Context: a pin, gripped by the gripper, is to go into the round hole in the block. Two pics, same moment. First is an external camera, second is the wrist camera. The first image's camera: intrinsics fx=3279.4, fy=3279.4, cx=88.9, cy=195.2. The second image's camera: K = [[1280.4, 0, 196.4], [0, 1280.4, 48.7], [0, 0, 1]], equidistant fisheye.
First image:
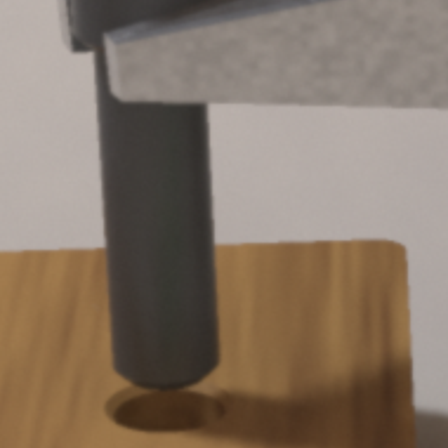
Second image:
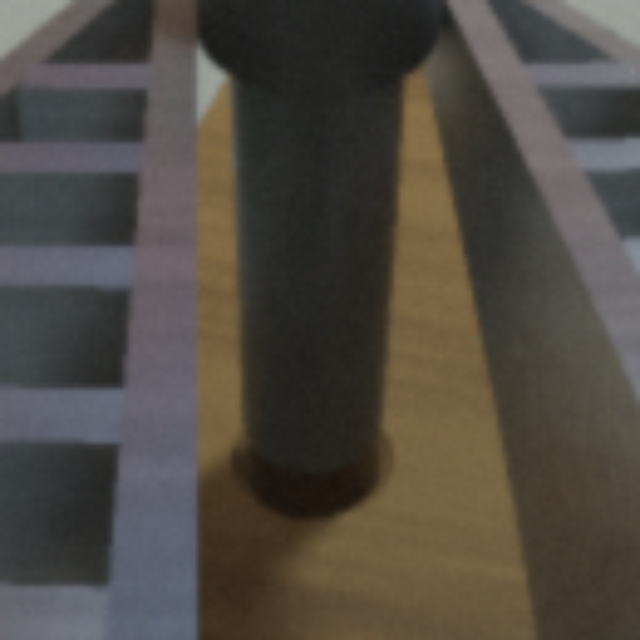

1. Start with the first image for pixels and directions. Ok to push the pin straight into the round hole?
Yes. It's lined up and straight, so push it straight in.
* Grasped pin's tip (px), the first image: (167, 373)
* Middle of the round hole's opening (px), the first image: (168, 405)
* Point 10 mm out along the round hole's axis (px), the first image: (162, 297)
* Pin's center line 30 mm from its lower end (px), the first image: (148, 40)
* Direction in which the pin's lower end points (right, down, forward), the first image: [0.06, 0.93, 0.36]
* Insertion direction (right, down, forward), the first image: [0.06, 0.93, 0.36]
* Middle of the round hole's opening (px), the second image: (312, 456)
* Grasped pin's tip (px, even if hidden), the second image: (312, 428)
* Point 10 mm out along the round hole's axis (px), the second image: (315, 356)
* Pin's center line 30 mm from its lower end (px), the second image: (317, 47)
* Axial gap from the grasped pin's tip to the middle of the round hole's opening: 3.0 mm
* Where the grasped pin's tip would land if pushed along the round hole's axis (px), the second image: (311, 456)
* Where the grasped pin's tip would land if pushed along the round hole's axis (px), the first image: (168, 405)
